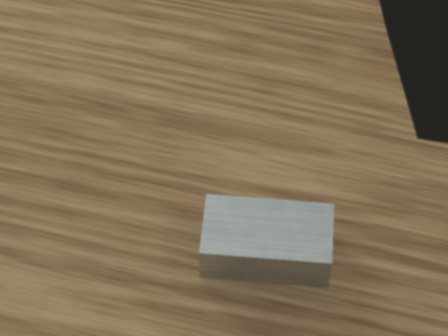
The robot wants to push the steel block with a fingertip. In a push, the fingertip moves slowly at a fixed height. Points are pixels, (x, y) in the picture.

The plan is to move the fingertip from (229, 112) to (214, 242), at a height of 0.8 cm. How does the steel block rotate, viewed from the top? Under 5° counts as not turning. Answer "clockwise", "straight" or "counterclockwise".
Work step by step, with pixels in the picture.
In the picture, it goes mostly down.
The center of mass is at (266, 240). Projected to the push's height, it's at (267, 236).
The push's line passes left of the center of mass.
Pushing down, left of the center of mass, turns it counterclockwise.
Answer: counterclockwise
